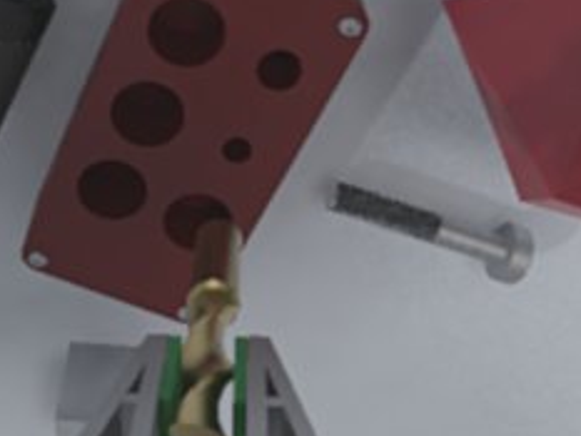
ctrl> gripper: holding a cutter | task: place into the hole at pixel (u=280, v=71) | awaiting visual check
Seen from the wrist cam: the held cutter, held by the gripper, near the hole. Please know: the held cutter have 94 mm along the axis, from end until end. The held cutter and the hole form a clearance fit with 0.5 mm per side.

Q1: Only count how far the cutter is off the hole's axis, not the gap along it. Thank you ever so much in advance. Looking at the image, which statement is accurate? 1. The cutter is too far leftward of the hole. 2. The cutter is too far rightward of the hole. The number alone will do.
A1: 1
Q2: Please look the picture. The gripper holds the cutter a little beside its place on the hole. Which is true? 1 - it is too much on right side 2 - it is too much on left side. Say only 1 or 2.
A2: 2
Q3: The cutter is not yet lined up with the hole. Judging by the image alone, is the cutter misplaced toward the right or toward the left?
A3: Toward the left
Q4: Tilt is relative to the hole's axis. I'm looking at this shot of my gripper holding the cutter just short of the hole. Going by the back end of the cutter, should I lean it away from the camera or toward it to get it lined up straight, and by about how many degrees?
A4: Away from the camera, 16°
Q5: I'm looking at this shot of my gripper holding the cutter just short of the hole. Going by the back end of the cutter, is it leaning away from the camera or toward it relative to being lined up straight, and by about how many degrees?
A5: Toward the camera, 16°
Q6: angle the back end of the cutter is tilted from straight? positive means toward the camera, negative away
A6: +16°
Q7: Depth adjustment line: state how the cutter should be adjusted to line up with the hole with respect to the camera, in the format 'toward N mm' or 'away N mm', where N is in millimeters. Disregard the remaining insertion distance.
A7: toward 26.2 mm
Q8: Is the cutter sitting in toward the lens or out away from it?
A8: out
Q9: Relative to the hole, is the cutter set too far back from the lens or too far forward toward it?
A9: Too far back from the lens, 26.2 mm.
